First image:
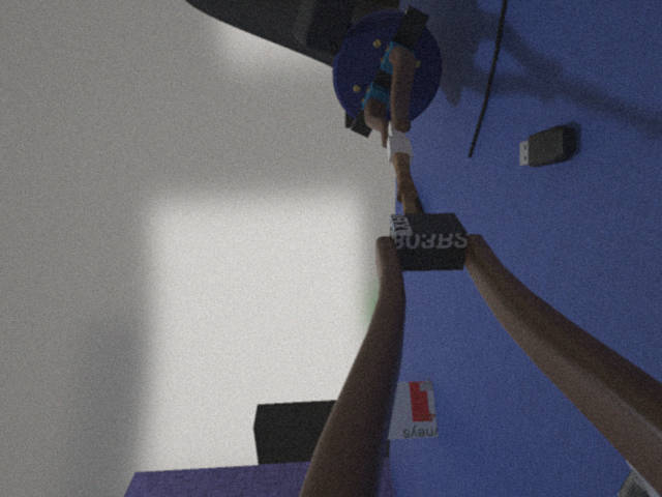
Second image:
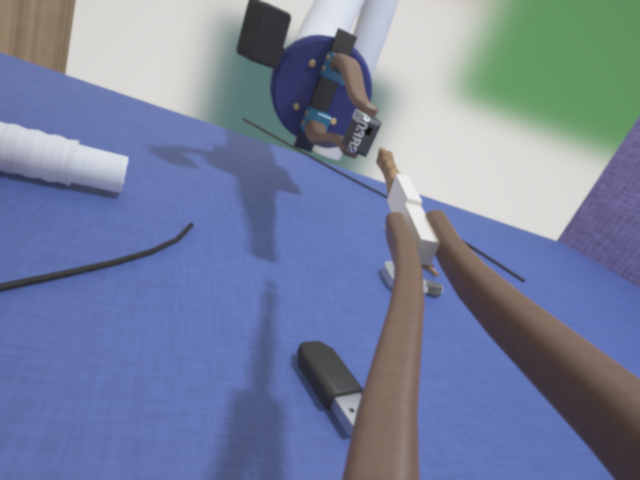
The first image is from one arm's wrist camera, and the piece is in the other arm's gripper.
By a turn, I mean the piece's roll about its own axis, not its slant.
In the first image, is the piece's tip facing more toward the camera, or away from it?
Toward
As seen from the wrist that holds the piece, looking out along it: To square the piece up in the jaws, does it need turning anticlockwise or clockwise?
Anticlockwise
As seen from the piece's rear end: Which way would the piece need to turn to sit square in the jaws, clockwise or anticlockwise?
Anticlockwise
